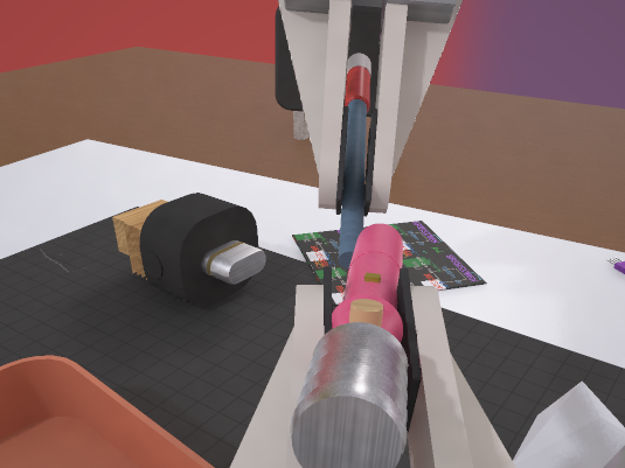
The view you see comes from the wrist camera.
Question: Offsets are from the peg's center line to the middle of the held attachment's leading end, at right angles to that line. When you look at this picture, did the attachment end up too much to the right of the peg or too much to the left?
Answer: right

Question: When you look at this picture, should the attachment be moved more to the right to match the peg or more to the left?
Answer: left

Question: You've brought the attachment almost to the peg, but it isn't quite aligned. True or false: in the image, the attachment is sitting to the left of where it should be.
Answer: False

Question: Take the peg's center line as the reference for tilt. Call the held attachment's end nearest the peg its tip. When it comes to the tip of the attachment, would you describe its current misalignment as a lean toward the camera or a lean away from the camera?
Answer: Away

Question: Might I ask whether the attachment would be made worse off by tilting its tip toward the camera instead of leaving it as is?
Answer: No

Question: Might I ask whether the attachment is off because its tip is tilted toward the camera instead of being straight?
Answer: No

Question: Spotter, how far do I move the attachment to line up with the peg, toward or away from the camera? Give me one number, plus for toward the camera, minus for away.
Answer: -8 mm

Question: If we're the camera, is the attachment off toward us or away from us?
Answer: toward us

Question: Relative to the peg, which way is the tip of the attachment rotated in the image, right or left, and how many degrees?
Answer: Right, 4 degrees

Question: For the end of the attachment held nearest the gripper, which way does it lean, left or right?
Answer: left
